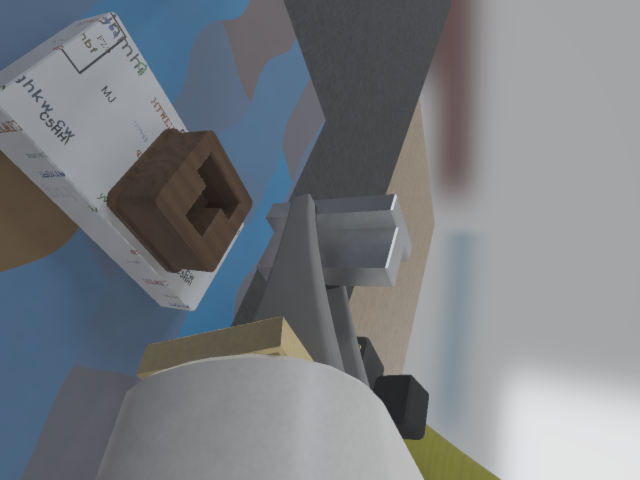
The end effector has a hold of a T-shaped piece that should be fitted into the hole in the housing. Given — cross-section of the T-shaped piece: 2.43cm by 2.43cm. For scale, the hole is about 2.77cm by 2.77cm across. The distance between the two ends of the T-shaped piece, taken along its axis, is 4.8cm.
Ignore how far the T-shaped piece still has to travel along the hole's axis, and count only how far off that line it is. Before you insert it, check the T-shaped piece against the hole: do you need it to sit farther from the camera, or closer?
Farther

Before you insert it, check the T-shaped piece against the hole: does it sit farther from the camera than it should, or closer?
Closer

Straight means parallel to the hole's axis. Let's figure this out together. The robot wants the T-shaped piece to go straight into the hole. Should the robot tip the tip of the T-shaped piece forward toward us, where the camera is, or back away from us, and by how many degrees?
Forward toward us, 3 degrees.

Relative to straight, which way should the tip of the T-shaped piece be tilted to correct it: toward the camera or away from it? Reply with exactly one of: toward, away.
toward

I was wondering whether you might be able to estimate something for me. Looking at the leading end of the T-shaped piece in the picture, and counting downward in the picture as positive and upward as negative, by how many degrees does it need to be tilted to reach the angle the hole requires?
-4°

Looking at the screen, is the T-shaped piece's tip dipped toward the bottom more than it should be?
Yes

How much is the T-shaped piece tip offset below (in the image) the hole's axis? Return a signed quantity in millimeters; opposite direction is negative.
17

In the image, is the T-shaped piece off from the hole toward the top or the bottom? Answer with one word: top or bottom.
bottom
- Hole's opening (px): (211, 202)
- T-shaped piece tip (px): (273, 249)
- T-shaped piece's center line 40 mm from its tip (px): (375, 248)
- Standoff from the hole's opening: 31 mm
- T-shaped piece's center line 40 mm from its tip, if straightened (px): (377, 257)
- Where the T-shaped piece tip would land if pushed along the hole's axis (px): (207, 244)
